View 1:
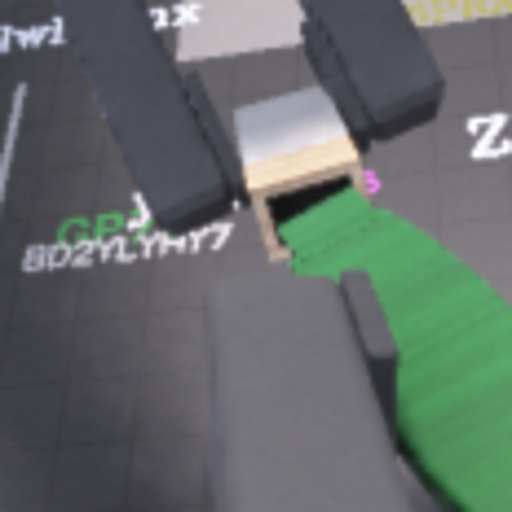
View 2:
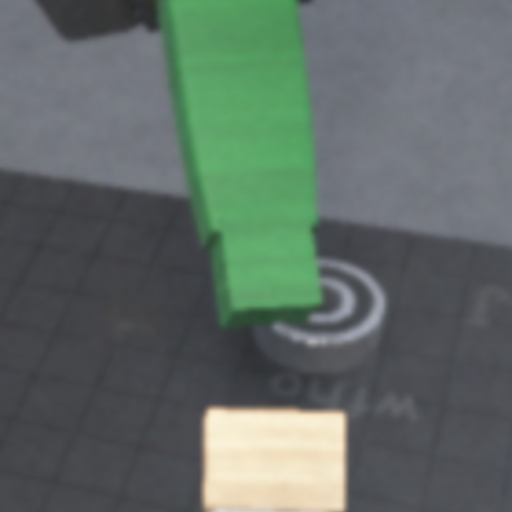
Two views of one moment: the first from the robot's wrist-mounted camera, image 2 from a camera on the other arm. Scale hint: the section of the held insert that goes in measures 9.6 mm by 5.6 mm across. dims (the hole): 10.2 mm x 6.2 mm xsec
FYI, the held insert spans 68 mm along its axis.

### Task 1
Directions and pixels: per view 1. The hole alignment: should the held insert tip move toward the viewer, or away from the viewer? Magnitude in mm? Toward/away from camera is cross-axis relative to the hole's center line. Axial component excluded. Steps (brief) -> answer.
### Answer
View 1: tip at (324, 227), hole at (314, 210)
View 2: tip at (270, 316), hole at (272, 424)
Let g be the gap along the axis, d the offset away from view 1's camera, and s the offset to the right in view 1
s ≈ 0.5 mm
In view 1 it looks 2.1 mm out along the axis: 0.34 g + 0.94 d = 2.1
In view 2 it looks 11.6 mm out along the axis: 0.96 g - 0.27 d + 0.02 s = 11.6
Solving: g = 11.5 mm, d = -1.9 mm
Answer: 1.9 mm away

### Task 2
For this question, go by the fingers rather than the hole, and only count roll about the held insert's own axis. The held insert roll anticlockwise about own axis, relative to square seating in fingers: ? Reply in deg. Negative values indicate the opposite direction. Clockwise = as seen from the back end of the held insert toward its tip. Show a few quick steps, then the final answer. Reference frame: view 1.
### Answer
Across its tip, its midline runs from (289, 247) to (360, 207)
Square in the fingers, that would run from (284, 230) to (364, 224)
So it's rolled about 27° anticlockwise
Answer: 27

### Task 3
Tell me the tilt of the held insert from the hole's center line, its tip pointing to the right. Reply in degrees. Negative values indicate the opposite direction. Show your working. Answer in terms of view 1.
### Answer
Tip at (324, 227)
50 mm back along its center line: (483, 413)
If it were straight, that would be at (395, 436)
The difference has a component of 91.1 px to the right
At about 12.6 px/mm, that's 91.1 / 12.6 = 7.2 mm
Its back end leans asin(7.2 / 50) = 8° that way, so its tip points to the left
Answer: -8

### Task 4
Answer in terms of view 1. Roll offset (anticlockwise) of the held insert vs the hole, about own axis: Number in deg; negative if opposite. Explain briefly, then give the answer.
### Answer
Across its tip, its midline runs from (289, 247) to (360, 207)
Matched to the hole, that would run from (286, 240) to (362, 214)
So it's rolled about 11° anticlockwise
Answer: 11

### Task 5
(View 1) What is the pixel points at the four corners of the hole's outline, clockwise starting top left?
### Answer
(266, 199), (348, 175), (362, 221), (280, 245)

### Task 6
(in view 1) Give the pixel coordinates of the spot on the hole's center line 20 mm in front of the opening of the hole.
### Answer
(334, 270)

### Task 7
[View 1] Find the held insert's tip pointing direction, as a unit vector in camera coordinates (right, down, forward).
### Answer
[-0.15, -0.22, 0.96]

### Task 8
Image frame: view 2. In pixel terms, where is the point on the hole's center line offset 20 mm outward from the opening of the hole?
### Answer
(274, 248)

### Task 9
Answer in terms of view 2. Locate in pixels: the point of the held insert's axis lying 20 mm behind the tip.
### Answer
(246, 148)

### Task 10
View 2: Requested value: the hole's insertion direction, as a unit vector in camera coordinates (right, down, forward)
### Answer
[-0.07, 0.97, -0.25]

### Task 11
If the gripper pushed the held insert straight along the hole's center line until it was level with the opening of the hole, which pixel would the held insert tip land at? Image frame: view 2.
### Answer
(269, 419)

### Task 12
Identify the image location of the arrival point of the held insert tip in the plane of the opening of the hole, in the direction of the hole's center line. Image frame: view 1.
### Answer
(313, 195)

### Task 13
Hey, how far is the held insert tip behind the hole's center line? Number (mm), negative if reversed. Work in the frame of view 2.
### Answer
-1.9

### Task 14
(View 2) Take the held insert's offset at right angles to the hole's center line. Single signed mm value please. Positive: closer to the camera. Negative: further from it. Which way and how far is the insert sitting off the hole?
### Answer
1.9

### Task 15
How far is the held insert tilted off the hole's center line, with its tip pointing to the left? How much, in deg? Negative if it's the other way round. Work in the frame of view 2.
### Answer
-8
